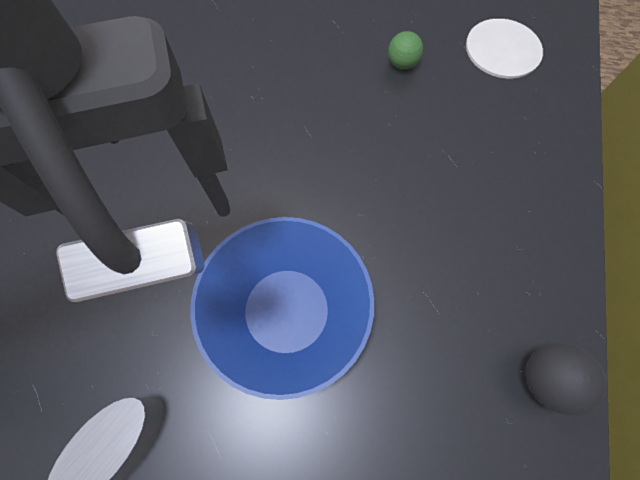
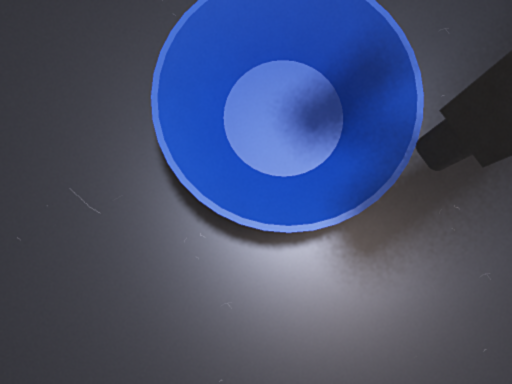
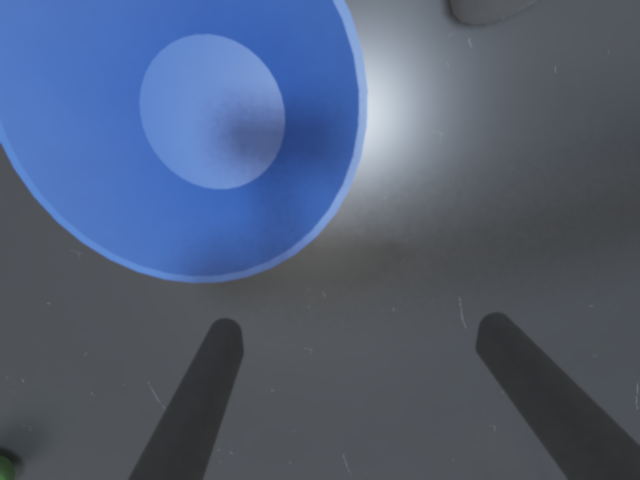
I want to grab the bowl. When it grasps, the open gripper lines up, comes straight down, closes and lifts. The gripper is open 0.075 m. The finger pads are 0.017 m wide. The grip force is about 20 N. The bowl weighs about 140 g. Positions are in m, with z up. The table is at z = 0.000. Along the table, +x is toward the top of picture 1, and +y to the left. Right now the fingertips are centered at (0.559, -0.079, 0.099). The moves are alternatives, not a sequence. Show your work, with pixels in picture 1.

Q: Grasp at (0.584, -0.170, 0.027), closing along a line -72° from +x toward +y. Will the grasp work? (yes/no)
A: Open fingertips: (256, 237) and (332, 214)
Their height above the table: 0.027 m
Way in: a finger hits the bowl at (242, 227).
Answer: no

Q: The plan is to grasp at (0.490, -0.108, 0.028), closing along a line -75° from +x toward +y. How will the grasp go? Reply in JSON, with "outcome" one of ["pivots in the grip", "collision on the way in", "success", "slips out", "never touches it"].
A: Open fingertips: (176, 337) and (262, 314)
Their height above the table: 0.028 m
Way in: clear.
The fingers overlap it by 0.019 m from their tips.
Width at the pads: 0.018 m
Once gripped, the pads press on it about 20° from head-on.
Weight: about 140 g
Center of mass: (285, 307), 0.067 m horizontally from the middle of where it's gripped
That's more twist than the pads can resist.
Answer: {"outcome": "pivots in the grip"}
